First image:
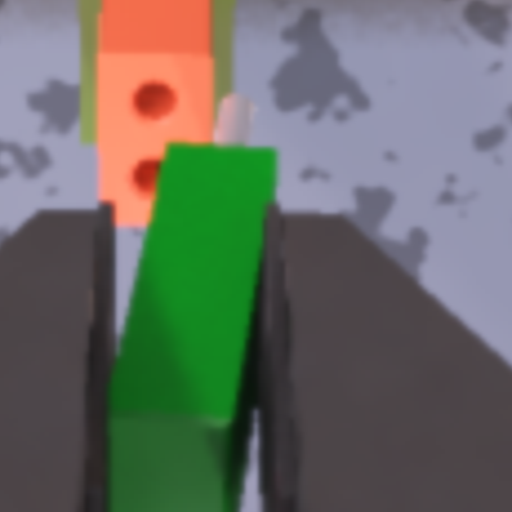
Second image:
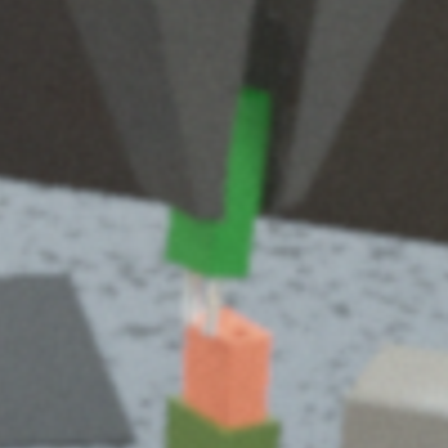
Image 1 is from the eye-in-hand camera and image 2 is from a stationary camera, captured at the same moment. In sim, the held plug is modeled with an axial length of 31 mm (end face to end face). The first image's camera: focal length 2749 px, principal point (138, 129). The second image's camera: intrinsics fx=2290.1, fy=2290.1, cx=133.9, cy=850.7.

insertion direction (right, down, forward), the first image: [0.01, -0.51, 0.86]
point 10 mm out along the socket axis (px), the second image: (232, 252)
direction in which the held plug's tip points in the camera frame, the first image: [0.14, -0.56, 0.81]
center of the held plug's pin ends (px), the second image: (198, 328)
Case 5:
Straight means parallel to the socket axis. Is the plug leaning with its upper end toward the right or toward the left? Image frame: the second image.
Its upper end is leaning toward the right.
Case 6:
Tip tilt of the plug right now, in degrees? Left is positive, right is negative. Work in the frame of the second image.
+3.7°
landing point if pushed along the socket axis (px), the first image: (236, 140)
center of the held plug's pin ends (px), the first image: (236, 145)
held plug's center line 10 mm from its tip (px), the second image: (207, 252)
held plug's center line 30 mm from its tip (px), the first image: (168, 495)
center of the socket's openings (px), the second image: (228, 325)
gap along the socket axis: 0.5 mm
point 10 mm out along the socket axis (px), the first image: (152, 235)
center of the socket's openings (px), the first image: (154, 141)
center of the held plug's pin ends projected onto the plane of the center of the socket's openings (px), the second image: (198, 331)
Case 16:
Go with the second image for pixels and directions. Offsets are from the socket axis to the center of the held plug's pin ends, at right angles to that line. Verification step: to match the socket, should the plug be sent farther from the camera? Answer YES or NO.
YES
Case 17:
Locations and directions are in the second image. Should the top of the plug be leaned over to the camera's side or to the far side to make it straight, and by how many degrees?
To the camera's side, 7.3 degrees.
